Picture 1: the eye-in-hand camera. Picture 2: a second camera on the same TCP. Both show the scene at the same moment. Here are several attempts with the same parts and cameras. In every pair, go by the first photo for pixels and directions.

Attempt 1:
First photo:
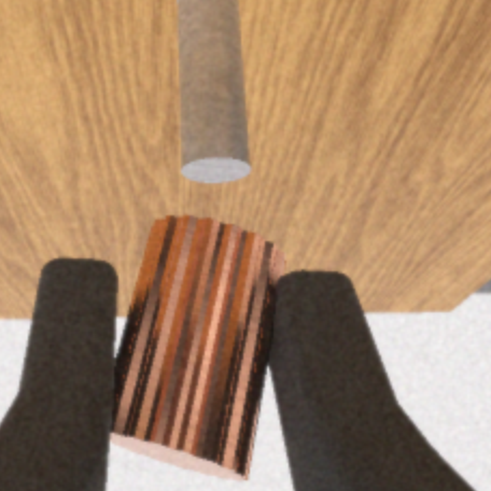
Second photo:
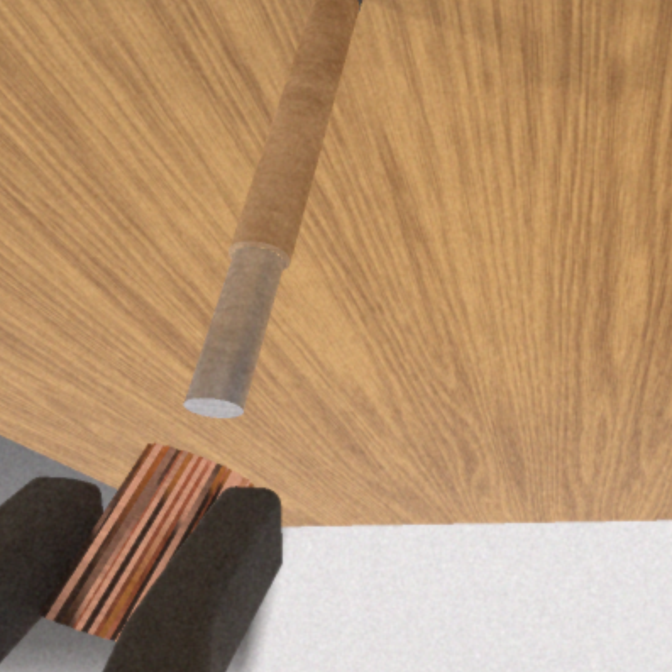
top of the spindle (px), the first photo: (216, 170)

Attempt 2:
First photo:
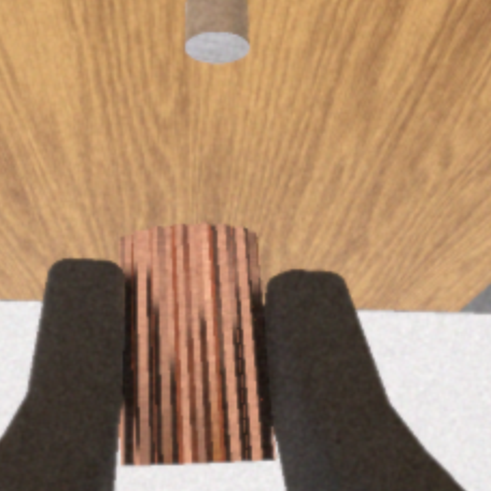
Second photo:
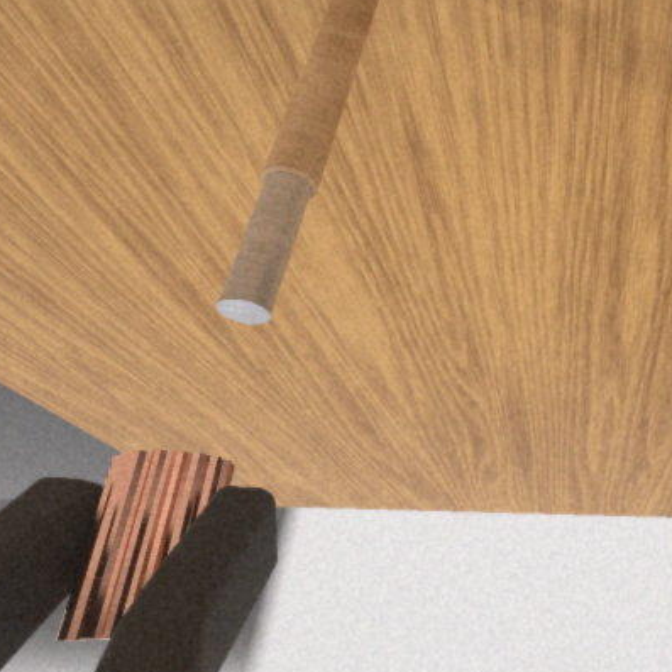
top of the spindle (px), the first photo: (217, 48)

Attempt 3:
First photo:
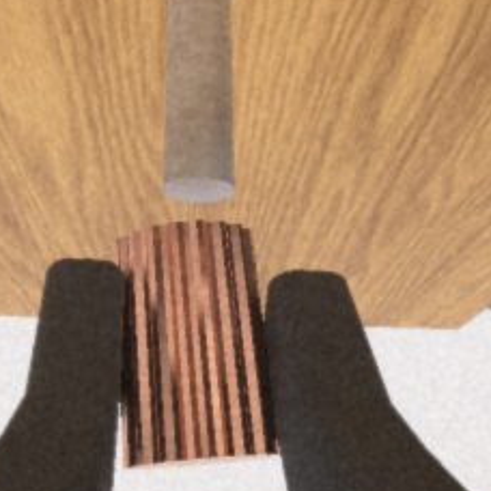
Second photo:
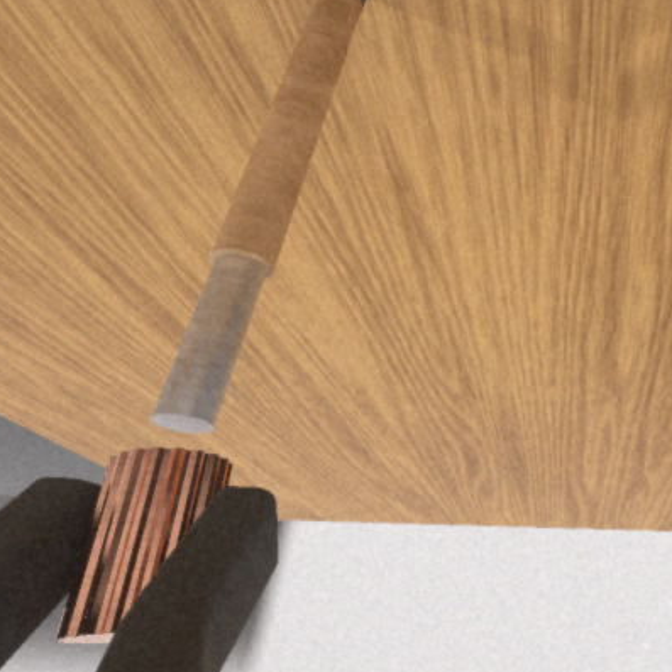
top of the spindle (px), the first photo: (198, 190)
